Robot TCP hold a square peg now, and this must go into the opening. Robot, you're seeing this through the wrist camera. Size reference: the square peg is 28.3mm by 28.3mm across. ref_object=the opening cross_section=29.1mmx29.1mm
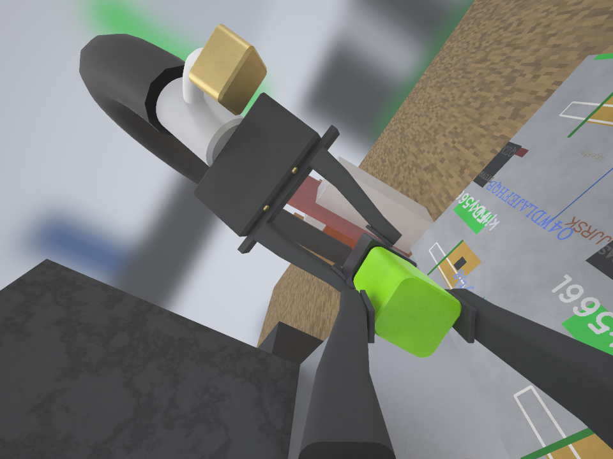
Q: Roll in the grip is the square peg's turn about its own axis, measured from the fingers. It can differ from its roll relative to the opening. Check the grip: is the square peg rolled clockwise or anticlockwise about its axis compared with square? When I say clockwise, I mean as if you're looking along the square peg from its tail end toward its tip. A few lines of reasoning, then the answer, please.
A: Across its tip, its midline runs from (371, 293) to (394, 256)
Square in the fingers, that would run from (382, 296) to (383, 253)
So it's rolled about 30° clockwise
Final answer: Clockwise
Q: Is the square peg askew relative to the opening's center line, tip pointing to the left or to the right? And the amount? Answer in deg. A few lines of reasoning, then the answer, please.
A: Tip at (382, 275)
50 mm back along its center line: (412, 312)
If it were straight, that would be at (411, 311)
The difference has a component of 1.2 px to the right
At about 2.48 px/mm, that's 1.2 / 2.48 = 0.5 mm
Its tail end leans asin(0.5 / 50) = 1° that way, so its tip points to the left
Final answer: 1° left
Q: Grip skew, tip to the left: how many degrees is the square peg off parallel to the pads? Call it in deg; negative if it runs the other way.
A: 0
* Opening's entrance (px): (381, 273)
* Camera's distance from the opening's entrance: 17.6 cm
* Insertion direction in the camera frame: [0.04, -0.14, 0.99]
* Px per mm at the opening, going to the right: 1.7
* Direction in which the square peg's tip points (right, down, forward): [0.03, -0.14, 0.99]
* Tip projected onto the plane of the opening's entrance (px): (380, 272)
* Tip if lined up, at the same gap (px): (383, 276)
